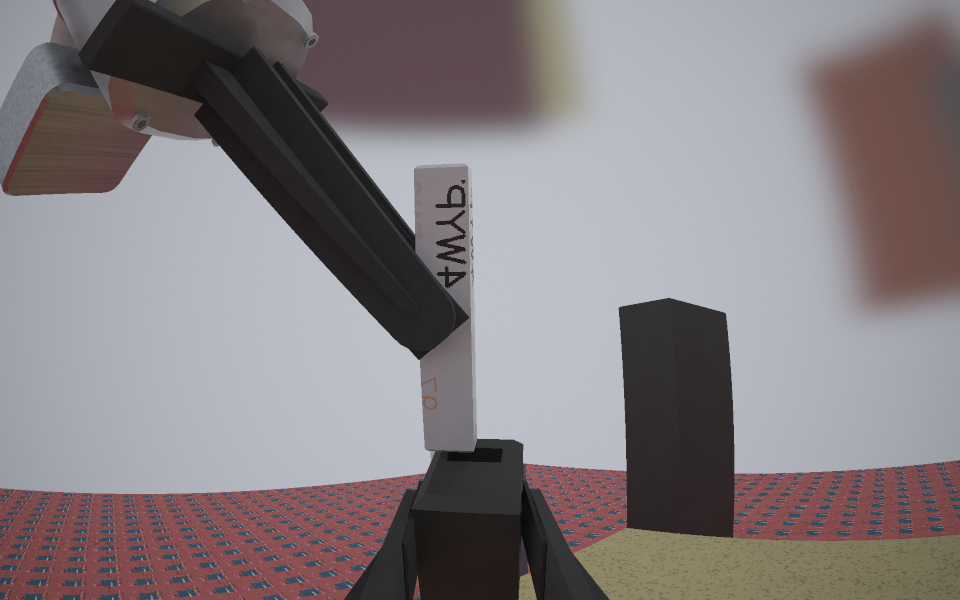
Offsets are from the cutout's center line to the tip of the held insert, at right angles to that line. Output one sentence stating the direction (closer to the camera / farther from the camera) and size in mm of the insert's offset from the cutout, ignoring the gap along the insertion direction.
The insert is 4 mm farther from the camera.
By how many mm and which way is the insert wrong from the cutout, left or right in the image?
5 mm left
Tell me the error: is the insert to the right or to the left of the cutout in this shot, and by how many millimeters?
To the left, 5 millimeters
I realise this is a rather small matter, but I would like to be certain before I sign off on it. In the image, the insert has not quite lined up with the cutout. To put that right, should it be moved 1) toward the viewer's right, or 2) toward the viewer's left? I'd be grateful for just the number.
1
